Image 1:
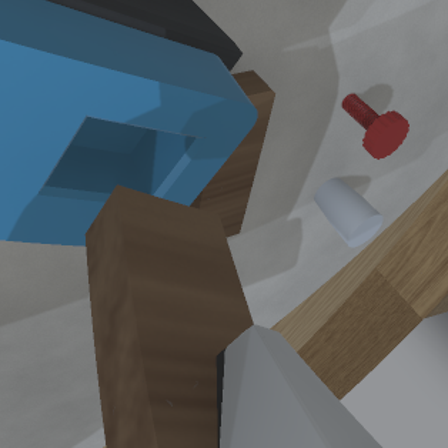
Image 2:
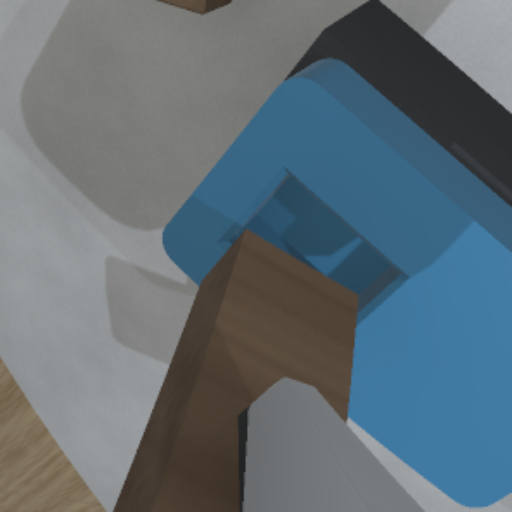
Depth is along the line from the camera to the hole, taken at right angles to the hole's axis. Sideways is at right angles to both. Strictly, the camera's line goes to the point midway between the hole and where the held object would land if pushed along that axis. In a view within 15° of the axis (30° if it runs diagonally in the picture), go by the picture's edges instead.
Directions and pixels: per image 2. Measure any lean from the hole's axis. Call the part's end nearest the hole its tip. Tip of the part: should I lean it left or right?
Right.

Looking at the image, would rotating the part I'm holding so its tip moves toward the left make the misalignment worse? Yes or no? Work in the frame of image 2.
Yes

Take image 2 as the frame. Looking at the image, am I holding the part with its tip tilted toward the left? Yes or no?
Yes

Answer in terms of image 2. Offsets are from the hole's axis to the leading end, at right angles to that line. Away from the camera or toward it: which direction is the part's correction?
Away from the camera.

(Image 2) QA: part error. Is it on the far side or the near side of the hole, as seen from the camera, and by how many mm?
Near side, 1 mm

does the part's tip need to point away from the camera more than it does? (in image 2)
yes

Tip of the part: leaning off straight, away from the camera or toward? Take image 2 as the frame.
Toward

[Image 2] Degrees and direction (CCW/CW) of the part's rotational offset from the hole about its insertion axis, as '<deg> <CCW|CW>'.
1.9 CCW

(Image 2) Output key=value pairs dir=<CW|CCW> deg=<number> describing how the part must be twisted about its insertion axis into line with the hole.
dir=CW deg=1.9

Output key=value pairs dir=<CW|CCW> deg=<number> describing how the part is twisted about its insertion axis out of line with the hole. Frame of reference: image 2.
dir=CCW deg=1.9

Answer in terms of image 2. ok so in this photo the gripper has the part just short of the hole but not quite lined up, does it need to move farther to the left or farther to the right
farther to the right

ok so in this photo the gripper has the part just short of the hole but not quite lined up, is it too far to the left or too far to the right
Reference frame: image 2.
too far to the left

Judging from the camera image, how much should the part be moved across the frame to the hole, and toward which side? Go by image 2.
1 mm toward the right
